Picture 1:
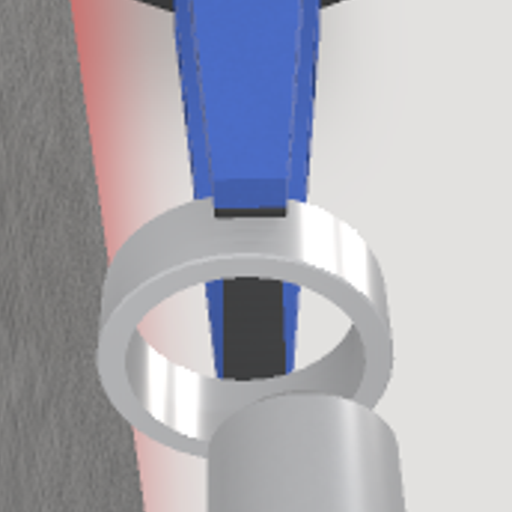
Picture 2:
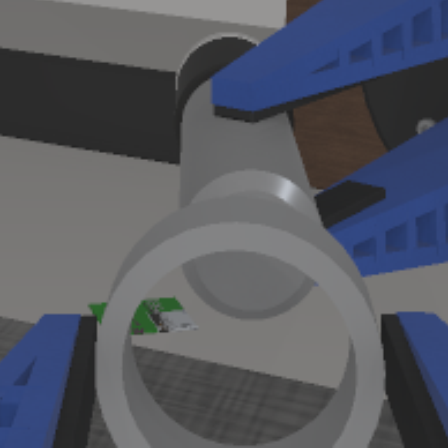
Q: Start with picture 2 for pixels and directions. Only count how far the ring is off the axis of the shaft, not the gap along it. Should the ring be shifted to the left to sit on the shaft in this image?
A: No
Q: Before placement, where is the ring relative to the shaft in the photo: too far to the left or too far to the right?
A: It's too far to the left.
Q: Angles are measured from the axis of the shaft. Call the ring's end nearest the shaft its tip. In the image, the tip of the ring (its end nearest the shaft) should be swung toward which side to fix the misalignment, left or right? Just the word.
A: left
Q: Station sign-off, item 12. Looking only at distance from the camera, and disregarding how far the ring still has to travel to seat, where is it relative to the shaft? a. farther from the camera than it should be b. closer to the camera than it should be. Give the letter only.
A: a
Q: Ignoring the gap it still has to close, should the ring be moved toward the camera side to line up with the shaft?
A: Yes
